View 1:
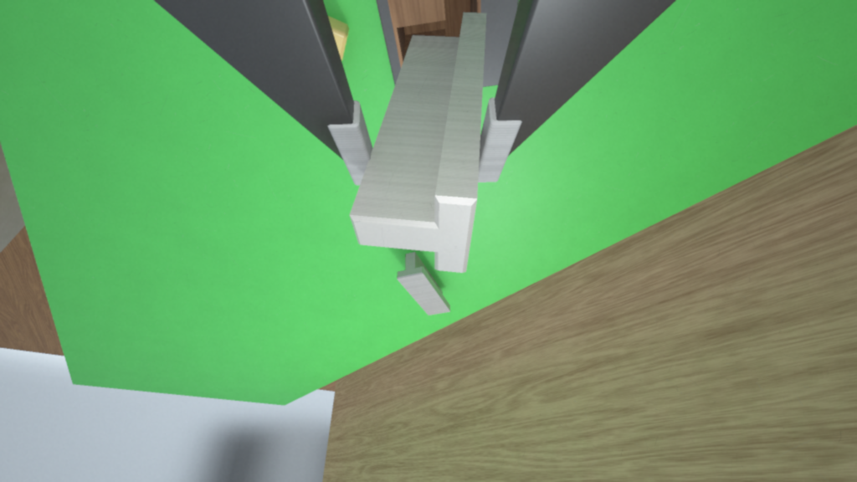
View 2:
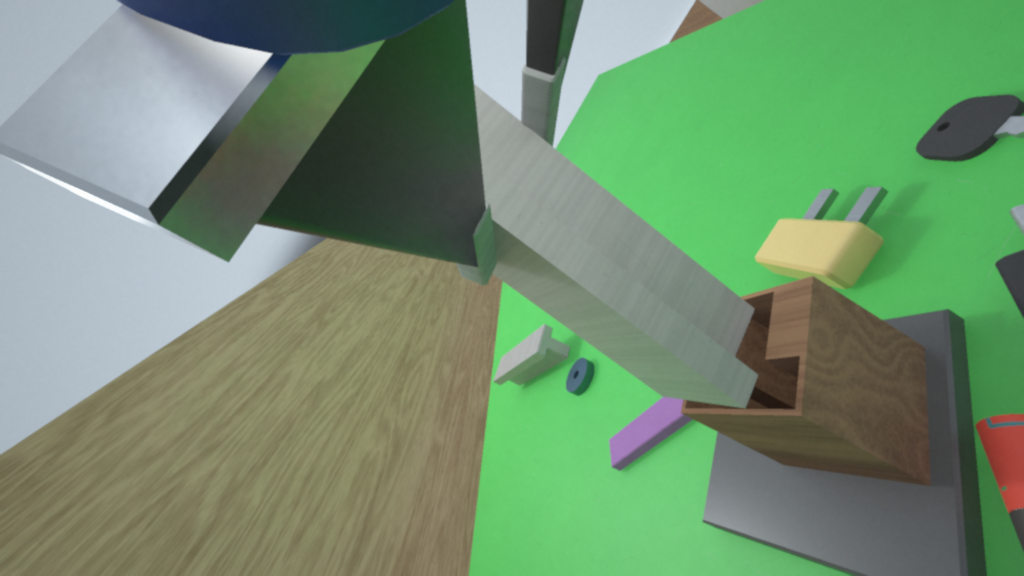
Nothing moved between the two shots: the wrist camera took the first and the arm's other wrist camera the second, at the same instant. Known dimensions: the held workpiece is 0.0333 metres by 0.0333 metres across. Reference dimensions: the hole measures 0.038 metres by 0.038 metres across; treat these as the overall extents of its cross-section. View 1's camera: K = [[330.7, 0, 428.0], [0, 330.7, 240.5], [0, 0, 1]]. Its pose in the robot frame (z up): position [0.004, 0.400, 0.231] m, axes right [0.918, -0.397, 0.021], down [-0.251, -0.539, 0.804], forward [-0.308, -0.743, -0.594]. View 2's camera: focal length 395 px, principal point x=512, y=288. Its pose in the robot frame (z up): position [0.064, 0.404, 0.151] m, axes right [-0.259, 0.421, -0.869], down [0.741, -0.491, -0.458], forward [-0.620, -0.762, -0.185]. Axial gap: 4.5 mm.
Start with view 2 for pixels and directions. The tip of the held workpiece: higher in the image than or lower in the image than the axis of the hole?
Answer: lower

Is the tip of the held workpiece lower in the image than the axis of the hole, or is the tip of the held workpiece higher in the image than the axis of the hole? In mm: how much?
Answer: lower, 5 mm

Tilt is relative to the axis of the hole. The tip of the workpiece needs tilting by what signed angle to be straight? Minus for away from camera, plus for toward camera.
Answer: -3°

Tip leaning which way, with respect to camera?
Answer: Toward the camera.

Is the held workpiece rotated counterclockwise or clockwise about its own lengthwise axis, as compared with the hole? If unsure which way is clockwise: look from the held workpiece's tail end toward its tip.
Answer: clockwise

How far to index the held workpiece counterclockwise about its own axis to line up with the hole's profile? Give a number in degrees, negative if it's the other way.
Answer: 7

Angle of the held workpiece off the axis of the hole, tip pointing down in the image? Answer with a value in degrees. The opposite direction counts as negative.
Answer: 8

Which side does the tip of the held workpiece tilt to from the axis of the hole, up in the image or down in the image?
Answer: down
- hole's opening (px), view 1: x=438, y=41
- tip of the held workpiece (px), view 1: x=447, y=50
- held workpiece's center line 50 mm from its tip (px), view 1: x=436, y=108
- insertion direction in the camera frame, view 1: [-0.02, -0.80, 0.59]
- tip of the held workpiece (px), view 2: x=721, y=356
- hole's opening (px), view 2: x=741, y=350
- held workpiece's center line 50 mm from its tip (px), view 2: x=598, y=262
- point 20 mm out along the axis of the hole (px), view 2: x=690, y=322
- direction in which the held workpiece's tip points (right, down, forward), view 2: [0.80, 0.58, 0.15]
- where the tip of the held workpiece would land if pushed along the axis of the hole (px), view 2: x=732, y=362
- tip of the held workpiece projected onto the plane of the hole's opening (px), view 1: x=447, y=46
